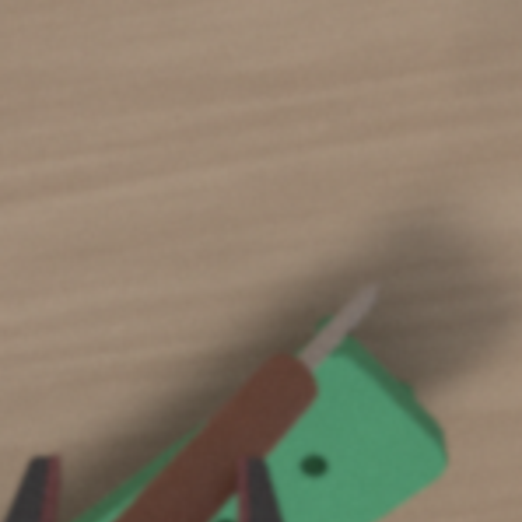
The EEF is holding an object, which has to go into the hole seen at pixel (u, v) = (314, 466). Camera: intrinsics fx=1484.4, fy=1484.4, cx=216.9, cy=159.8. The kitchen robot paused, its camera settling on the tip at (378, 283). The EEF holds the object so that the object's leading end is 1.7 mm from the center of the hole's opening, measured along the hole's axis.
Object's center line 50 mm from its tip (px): (181, 501)
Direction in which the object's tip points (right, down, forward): [0.49, -0.38, 0.79]
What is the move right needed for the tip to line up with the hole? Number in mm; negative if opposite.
-9.1
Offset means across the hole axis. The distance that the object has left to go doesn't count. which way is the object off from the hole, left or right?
right
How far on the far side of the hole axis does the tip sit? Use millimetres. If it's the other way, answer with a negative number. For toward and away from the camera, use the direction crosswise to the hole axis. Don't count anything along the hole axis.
-29.1
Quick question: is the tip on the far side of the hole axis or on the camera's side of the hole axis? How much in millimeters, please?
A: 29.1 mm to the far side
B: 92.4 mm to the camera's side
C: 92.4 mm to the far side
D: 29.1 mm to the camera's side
D
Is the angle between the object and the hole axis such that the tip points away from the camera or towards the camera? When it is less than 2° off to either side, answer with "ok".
ok
